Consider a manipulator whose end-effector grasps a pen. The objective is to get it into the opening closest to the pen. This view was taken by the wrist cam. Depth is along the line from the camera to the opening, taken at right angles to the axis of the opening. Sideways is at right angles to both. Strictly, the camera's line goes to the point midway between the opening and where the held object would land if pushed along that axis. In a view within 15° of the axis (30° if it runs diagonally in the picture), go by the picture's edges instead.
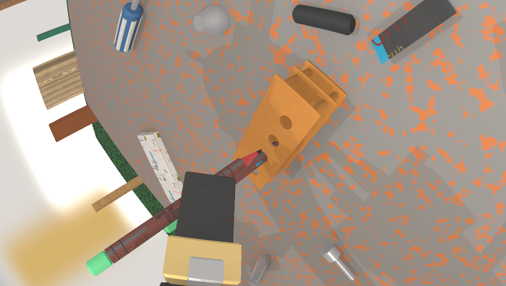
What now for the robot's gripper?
It's lined up and straight, so push it straight in.
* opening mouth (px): [273, 141]
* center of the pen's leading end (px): [261, 149]
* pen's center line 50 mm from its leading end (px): [194, 197]
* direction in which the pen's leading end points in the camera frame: [0.67, -0.45, 0.59]
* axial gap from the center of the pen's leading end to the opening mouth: 10.9 mm
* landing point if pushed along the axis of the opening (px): [273, 141]
